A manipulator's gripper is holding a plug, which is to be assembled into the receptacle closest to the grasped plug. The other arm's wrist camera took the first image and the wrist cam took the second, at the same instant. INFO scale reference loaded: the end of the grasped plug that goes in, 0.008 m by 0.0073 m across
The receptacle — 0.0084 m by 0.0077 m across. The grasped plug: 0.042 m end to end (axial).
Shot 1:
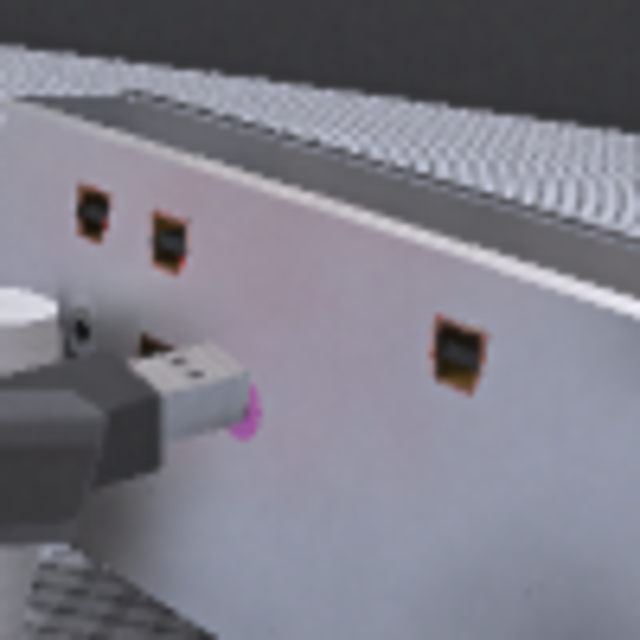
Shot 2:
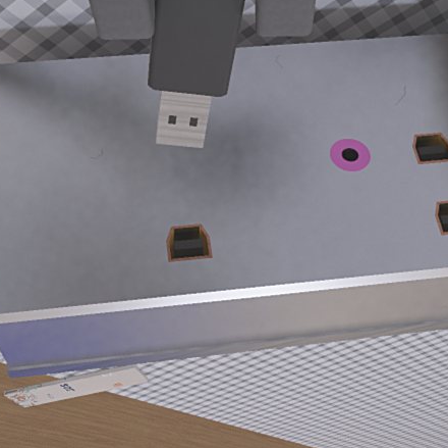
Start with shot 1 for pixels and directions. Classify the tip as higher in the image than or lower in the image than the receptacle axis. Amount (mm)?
higher, 0.4 mm

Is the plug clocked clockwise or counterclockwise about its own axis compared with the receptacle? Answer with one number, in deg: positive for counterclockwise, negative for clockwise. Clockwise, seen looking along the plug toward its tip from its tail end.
-7

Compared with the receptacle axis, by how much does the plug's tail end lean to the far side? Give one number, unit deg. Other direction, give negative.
11

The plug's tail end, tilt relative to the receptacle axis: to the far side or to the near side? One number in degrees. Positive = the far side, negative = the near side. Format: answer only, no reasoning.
11

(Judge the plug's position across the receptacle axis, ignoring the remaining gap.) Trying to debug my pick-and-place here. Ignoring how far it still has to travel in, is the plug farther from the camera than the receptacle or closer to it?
Closer

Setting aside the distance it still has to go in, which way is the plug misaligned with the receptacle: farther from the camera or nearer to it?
Nearer
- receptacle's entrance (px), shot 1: [457, 356]
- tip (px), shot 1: [230, 384]
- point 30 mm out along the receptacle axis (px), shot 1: [282, 381]
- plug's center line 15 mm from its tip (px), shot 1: [113, 415]
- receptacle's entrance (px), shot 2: [188, 242]
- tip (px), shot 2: [179, 132]
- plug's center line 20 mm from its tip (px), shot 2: [193, 32]
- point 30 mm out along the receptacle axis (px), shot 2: [187, 159]
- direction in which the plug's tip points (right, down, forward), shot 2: [-0.16, 0.64, 0.75]
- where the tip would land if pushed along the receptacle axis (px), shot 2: [181, 247]
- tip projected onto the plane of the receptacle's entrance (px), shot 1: [467, 351]

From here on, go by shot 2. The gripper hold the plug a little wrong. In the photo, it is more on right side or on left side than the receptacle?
Left side
